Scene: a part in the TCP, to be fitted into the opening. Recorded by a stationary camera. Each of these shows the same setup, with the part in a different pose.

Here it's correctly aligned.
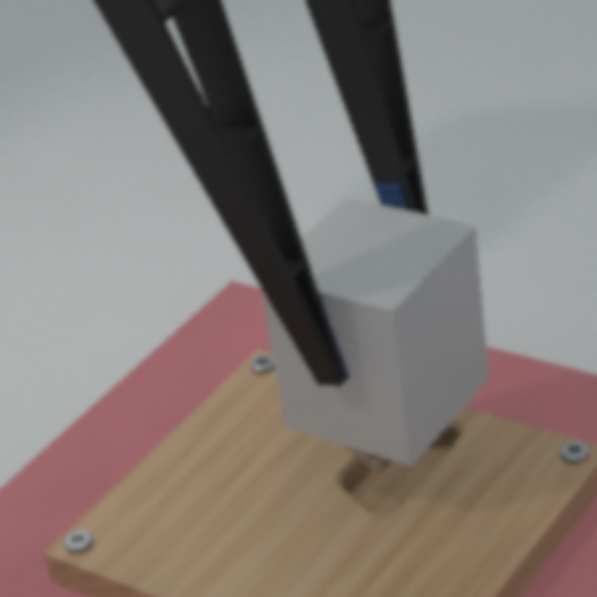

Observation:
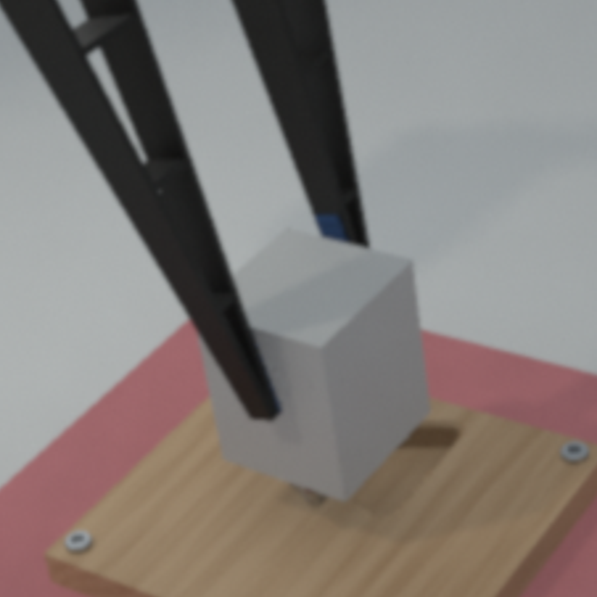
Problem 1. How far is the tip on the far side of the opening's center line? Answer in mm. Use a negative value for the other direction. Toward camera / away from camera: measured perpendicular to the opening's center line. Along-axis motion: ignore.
-6.4
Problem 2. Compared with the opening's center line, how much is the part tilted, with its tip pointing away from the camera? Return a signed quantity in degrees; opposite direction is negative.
0
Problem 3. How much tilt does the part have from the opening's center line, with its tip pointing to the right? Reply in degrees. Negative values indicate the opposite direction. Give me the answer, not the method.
0
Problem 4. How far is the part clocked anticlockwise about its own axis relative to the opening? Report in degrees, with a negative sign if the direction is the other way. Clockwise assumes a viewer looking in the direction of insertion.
-1
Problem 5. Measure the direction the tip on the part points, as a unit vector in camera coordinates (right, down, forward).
[0.15, 0.81, 0.57]

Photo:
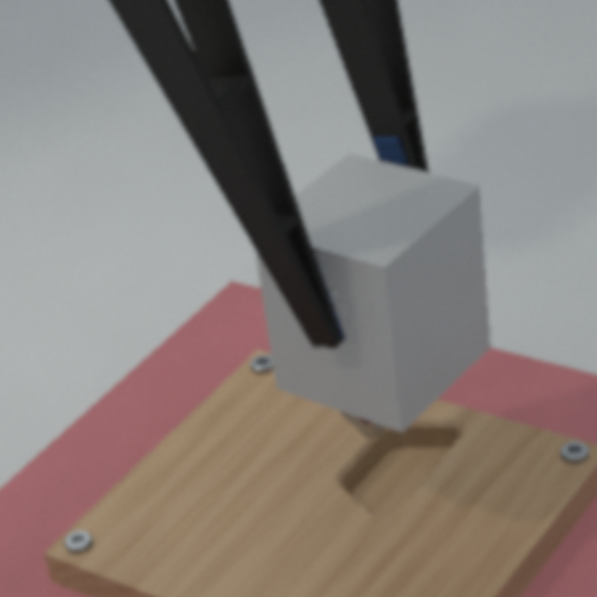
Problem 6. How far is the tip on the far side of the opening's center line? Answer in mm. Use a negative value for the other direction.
-6.5
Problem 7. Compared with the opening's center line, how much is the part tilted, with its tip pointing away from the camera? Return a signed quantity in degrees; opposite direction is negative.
0
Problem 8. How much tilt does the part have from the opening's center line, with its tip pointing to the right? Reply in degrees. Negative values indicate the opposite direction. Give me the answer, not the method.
-1
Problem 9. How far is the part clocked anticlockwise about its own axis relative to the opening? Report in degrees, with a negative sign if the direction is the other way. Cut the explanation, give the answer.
-3
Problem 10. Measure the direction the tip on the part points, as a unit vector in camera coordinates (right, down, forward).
[0.13, 0.81, 0.57]

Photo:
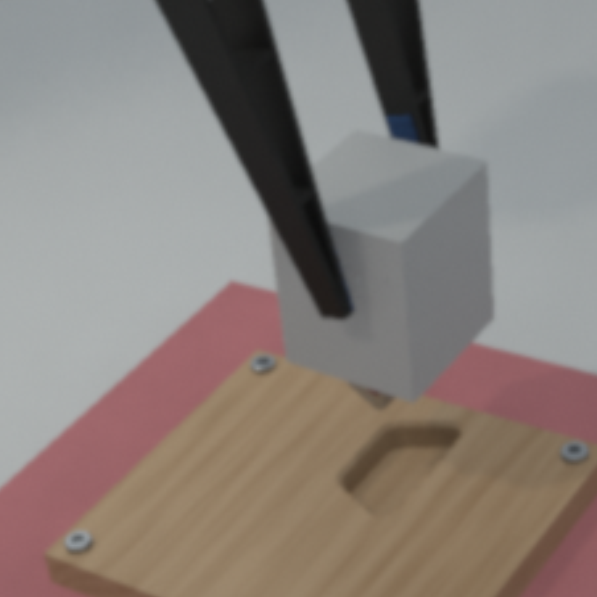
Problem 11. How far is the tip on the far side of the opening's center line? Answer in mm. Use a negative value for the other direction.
3.3
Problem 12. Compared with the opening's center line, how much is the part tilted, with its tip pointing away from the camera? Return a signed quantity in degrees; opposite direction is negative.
1
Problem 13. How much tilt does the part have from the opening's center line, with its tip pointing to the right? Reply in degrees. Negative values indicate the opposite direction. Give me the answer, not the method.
-2
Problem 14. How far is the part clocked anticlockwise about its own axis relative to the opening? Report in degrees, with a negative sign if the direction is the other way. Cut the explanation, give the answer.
-1
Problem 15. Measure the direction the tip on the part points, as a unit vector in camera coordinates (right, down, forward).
[0.11, 0.80, 0.59]

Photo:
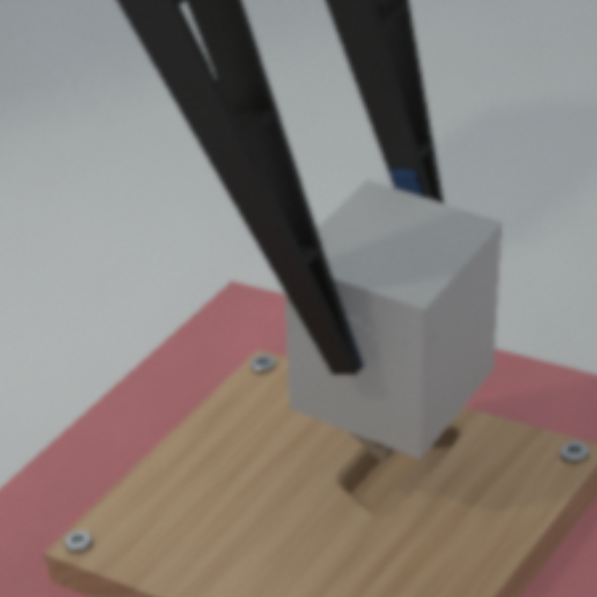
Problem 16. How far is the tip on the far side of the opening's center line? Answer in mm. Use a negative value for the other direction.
-0.1
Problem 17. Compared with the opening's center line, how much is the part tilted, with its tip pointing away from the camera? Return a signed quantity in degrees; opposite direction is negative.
4
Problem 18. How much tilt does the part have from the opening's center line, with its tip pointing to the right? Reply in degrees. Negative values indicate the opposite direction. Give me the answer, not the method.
-6
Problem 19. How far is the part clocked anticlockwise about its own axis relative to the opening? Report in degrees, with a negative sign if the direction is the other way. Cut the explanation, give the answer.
2
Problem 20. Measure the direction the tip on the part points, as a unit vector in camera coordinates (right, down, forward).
[0.04, 0.77, 0.64]
